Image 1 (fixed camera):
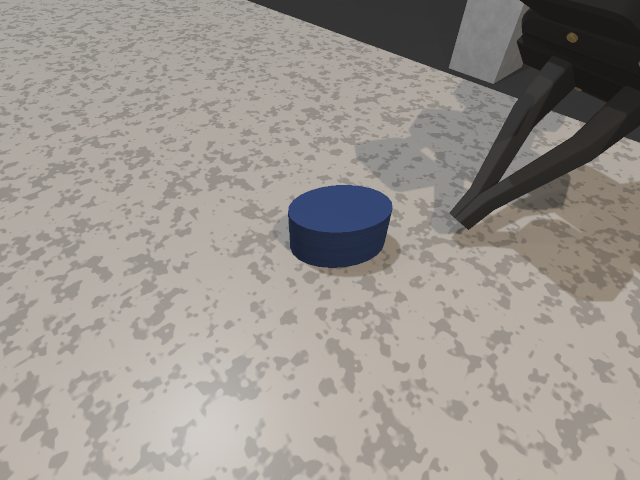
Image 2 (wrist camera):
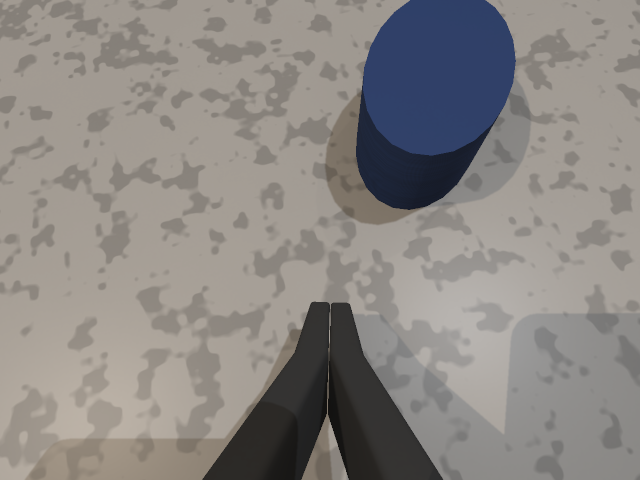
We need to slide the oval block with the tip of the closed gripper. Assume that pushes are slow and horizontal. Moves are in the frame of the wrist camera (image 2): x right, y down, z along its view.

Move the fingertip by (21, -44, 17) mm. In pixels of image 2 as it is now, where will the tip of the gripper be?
(406, 155)

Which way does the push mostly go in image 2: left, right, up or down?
up

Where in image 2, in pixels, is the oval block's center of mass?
(427, 102)

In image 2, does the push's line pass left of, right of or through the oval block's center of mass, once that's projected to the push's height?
Through it

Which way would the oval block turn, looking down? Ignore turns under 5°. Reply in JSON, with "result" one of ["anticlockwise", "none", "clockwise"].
{"result": "none"}

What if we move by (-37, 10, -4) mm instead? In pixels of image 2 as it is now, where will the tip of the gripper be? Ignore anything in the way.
(162, 381)

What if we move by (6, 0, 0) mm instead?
(357, 333)

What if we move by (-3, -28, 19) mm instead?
(317, 214)

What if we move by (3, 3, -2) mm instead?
(345, 349)
